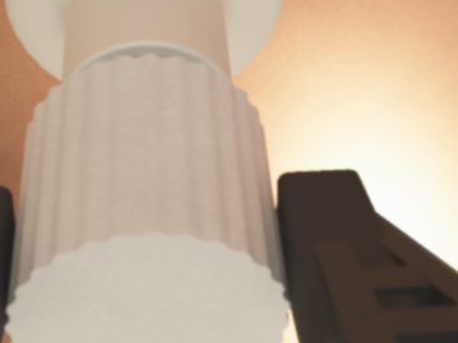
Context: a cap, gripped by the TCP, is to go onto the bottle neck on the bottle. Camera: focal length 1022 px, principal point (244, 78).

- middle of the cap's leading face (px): (146, 146)
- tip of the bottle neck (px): (147, 111)
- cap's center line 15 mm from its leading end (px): (148, 247)
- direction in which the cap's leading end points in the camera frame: [-0.08, -0.65, 0.76]
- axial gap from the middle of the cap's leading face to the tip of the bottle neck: 7.1 mm
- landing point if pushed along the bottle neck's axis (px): (146, 104)
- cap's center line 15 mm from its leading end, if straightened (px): (148, 247)
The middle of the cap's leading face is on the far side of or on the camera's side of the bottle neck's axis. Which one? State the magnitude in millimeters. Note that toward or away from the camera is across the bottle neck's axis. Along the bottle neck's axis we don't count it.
1.0 mm to the camera's side
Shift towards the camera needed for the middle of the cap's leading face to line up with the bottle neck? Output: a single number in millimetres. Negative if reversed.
-1.0
